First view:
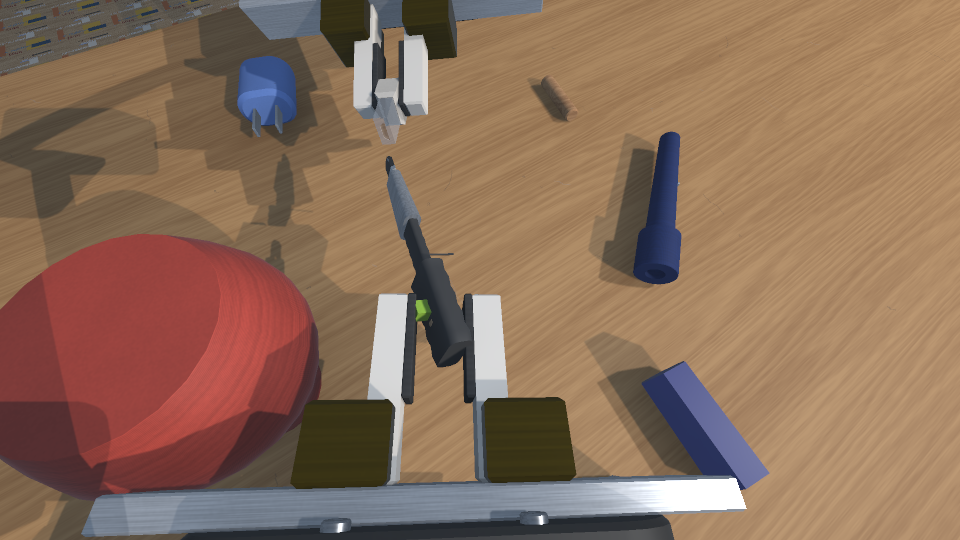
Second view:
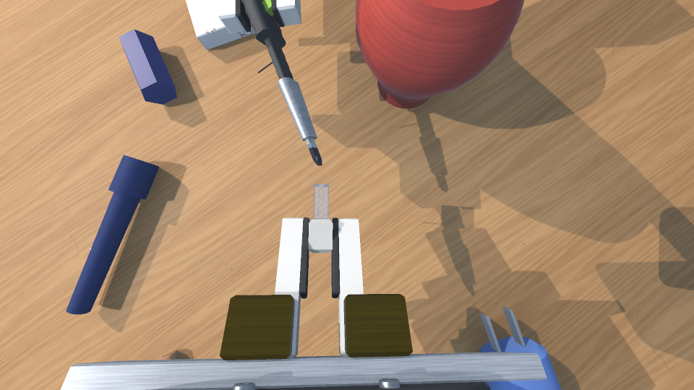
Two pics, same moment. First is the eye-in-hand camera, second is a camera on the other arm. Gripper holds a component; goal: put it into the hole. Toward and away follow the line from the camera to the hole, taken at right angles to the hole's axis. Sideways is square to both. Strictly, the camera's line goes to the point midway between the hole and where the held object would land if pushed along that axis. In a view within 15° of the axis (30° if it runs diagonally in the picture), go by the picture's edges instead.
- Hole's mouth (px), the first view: x=384, y=131
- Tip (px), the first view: x=386, y=159
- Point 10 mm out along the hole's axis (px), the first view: x=379, y=150
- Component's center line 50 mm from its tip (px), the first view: x=422, y=263
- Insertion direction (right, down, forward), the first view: [0.05, -0.85, 0.53]
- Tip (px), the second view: x=320, y=165
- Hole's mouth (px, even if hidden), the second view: x=321, y=185
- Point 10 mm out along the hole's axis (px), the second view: x=321, y=159
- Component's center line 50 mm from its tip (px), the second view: x=275, y=50
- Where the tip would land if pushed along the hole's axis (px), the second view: x=319, y=186
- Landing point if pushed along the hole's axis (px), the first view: x=390, y=144
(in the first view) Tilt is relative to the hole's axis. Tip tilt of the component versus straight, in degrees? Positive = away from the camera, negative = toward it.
+12°
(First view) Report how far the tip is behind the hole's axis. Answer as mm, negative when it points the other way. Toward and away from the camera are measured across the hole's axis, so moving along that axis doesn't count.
4.6
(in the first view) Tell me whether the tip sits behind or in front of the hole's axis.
Behind
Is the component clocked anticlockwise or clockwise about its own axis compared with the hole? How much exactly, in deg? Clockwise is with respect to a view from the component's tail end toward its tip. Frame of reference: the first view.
Clockwise, 28 degrees
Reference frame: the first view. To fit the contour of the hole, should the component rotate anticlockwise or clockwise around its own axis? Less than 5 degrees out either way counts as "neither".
Anticlockwise
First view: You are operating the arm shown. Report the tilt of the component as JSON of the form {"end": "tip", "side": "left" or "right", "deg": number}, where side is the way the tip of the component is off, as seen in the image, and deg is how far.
{"end": "tip", "side": "left", "deg": 19}
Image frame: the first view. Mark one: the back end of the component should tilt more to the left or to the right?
left
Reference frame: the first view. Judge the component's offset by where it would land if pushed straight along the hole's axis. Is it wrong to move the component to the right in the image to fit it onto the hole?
Yes
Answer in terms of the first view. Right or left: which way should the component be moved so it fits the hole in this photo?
left
